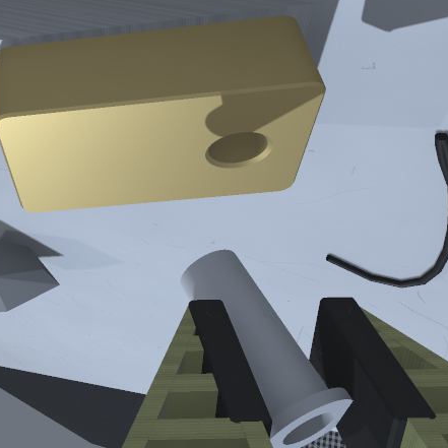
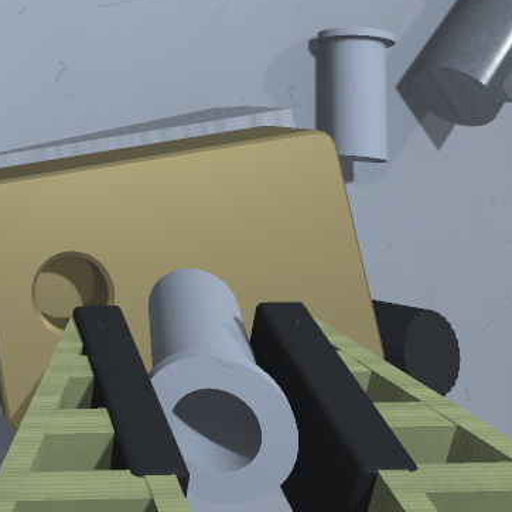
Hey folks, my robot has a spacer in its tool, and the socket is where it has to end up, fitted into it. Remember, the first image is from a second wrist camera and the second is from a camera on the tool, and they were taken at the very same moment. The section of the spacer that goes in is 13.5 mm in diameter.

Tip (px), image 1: [208, 270]
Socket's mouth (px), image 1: [238, 150]
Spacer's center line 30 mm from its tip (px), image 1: [298, 412]
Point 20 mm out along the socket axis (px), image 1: [261, 228]
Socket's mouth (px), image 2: [73, 294]
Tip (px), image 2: [193, 310]
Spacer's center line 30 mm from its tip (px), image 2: [212, 417]
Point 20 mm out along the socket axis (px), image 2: [103, 323]
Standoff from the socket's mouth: 27.4 mm
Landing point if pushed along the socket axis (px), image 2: [136, 272]
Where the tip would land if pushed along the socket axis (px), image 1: [184, 160]
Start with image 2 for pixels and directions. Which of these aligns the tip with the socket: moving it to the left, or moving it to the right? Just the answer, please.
Left
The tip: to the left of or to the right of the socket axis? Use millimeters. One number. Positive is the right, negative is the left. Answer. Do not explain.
12.3
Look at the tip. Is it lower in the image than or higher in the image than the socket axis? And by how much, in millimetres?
Higher, 4.0 mm
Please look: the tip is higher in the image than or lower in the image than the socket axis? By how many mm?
Higher, 4.0 mm
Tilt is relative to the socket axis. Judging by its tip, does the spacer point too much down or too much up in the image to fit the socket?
up
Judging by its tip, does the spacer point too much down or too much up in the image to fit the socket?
up
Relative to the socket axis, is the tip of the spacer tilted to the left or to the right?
Right
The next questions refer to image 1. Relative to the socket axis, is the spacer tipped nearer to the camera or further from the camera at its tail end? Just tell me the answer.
Nearer
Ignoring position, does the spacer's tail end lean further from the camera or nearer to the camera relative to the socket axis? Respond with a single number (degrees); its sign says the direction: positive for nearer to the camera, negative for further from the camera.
5
